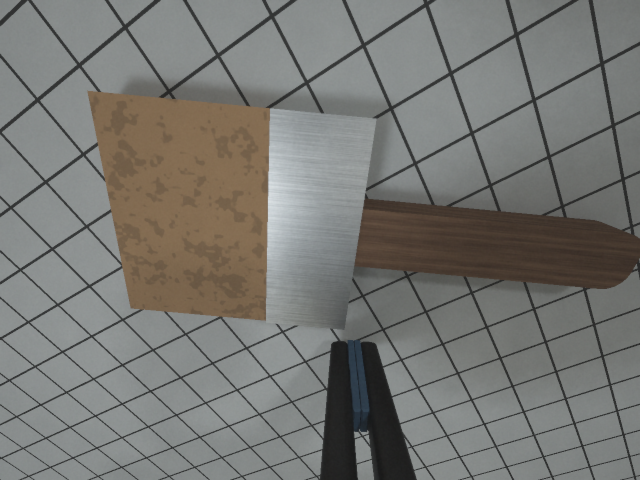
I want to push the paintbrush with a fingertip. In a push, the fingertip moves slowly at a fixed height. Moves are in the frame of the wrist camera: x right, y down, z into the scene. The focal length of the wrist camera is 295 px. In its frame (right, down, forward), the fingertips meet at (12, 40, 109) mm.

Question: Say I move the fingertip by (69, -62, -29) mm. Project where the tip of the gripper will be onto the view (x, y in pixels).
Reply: (621, 158)

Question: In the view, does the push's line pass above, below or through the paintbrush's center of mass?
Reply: Below it

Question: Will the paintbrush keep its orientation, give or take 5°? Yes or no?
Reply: No
